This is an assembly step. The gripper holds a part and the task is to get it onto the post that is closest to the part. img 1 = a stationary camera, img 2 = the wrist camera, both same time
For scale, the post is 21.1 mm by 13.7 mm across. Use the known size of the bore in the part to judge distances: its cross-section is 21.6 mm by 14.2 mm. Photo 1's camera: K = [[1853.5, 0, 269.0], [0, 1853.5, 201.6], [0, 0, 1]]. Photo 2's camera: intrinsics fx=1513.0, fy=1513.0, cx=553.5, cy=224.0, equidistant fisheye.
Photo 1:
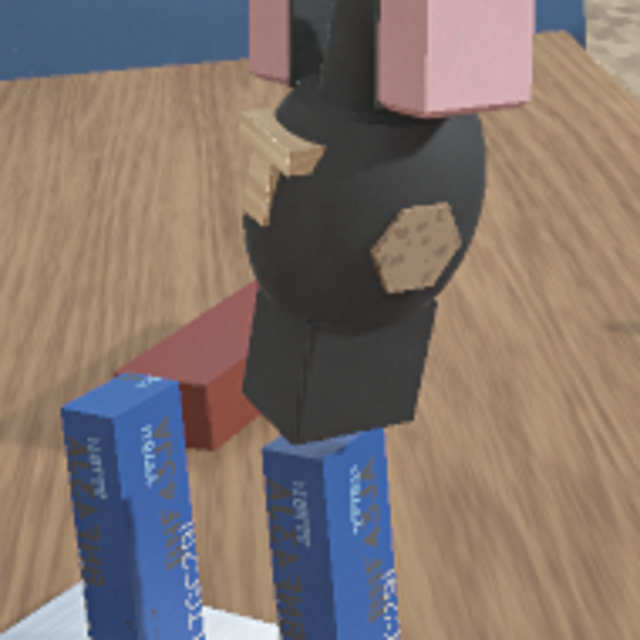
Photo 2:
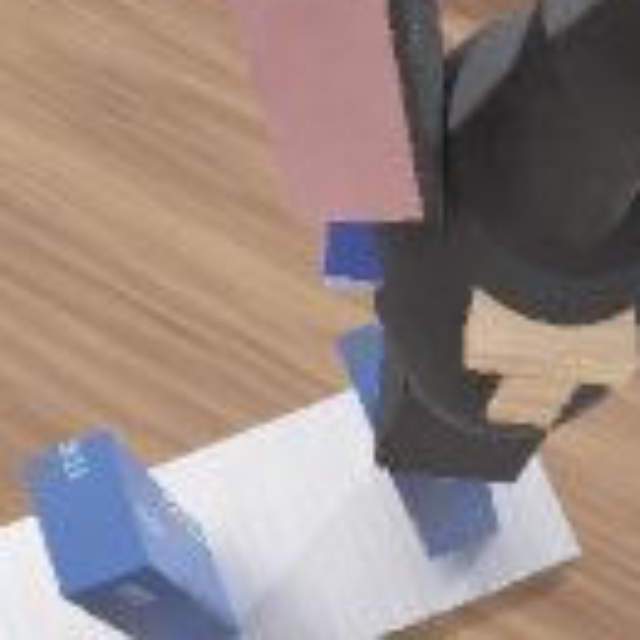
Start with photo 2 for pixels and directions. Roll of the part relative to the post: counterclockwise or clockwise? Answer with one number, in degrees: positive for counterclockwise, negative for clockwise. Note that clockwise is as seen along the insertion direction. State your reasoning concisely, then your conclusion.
Across its leading end, its midline runs from x=378, y=376 to x=520, y=393
Matched to the post, that would run from x=383, y=405 to x=514, y=365
So it's rolled about 24° clockwise
Answer: -24
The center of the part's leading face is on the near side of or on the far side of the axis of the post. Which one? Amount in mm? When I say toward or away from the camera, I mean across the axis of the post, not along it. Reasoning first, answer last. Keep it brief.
Photo 2: leading end at x=450, y=385, post at x=405, y=384
Photo 1: leading end at x=327, y=406, post at x=323, y=433
Let g be the gap along the axis, d the offset away from photo 2's camera, and s the offset to the right in photo 2
s ≈ 5.9 mm
In photo 2 it looks -2.0 mm out along the axis: 0.34 g + 0.94 d - 0.04 s = -2.0
In photo 1 it looks 4.8 mm out along the axis: 0.92 g + 0.29 d - 0.26 s = 4.8
Solving: g = 8.4 mm, d = -4.9 mm
Answer: 4.9 mm to the near side
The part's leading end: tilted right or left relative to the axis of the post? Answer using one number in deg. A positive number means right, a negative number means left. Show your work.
Leading end at x=450, y=385
50 mm back along its center line: x=540, y=195
If it were straight, that would be at x=411, y=230
The difference has a component of 134.3 px right
At about 9.56 px/mm, that's 134.3 / 9.56 = 14.0 mm
Its top leans asin(14.0 / 50) = 16° that way, so its leading end points left
Answer: -16
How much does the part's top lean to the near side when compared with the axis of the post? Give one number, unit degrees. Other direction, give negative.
-1
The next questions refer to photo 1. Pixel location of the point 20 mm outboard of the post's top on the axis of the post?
x=314, y=332
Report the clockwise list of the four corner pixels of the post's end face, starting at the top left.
x=261, y=448, x=323, y=407, x=383, y=418, x=322, y=460
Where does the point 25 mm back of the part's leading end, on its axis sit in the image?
x=349, y=286
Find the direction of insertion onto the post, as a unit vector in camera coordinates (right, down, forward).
[0.08, 0.96, 0.27]
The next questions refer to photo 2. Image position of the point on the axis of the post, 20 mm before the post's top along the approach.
x=388, y=334
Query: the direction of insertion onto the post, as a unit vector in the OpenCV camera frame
[0.02, 0.42, 0.91]
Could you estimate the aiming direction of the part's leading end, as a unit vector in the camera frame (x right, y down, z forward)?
[-0.25, 0.49, 0.84]
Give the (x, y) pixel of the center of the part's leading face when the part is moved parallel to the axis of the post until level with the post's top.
x=455, y=404
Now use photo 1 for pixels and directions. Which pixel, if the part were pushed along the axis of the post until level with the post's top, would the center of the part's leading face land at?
x=330, y=448
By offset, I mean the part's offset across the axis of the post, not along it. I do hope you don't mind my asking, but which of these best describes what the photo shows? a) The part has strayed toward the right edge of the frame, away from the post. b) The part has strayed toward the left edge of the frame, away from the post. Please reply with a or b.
a
